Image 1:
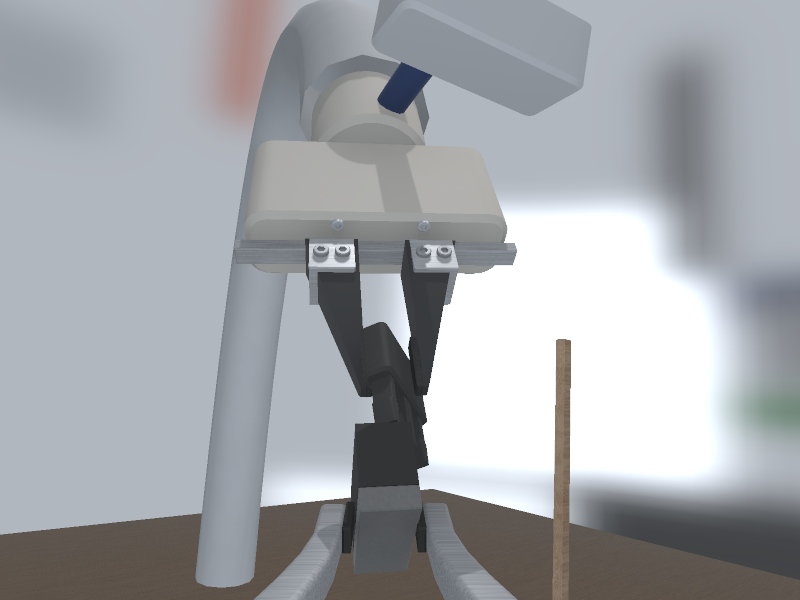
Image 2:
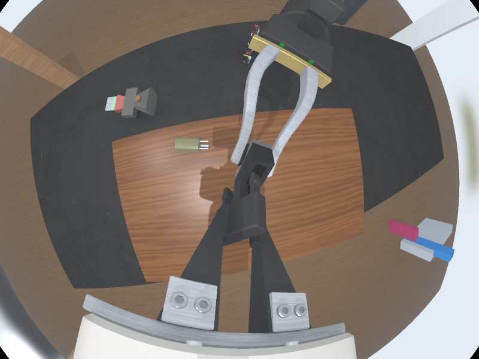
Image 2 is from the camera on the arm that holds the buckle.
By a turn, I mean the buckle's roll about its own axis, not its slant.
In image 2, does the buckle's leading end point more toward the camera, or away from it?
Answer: away

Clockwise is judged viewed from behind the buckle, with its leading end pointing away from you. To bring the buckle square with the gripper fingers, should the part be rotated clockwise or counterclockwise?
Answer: counterclockwise
